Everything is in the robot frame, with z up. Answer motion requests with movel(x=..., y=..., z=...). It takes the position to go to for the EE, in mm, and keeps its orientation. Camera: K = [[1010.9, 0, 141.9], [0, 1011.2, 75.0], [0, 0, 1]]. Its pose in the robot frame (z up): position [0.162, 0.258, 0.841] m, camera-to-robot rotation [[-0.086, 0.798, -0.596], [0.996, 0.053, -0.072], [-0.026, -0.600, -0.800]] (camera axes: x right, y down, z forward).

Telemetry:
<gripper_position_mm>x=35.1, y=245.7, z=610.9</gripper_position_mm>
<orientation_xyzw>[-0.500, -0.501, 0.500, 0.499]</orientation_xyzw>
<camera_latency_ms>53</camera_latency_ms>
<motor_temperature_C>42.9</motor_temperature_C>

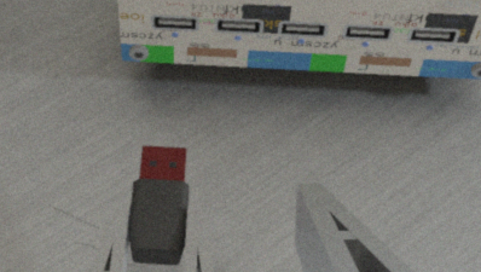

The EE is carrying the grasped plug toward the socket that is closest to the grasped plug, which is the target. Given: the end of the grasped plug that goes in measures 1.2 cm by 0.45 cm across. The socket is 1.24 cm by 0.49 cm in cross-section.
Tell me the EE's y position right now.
245.7 mm
